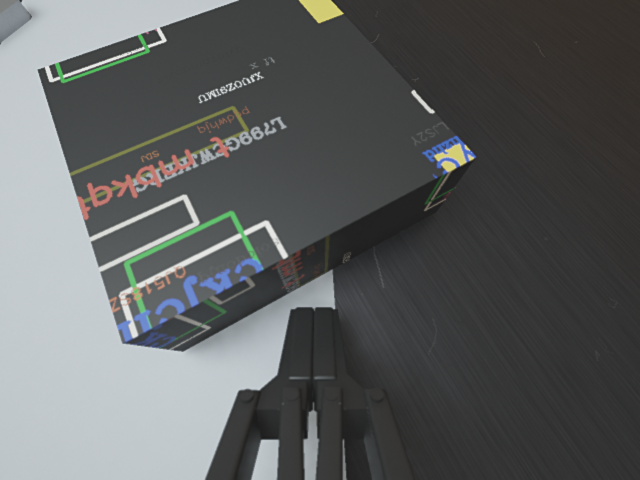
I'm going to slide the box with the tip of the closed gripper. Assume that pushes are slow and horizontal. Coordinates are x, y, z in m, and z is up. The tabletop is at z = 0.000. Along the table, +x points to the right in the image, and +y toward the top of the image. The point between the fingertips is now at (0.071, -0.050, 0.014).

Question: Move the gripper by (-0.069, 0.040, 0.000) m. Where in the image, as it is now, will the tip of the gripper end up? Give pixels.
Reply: (184, 245)

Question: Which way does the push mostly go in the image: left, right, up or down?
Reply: left

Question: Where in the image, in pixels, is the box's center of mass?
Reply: (251, 146)

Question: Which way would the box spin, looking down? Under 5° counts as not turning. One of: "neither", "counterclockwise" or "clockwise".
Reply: clockwise
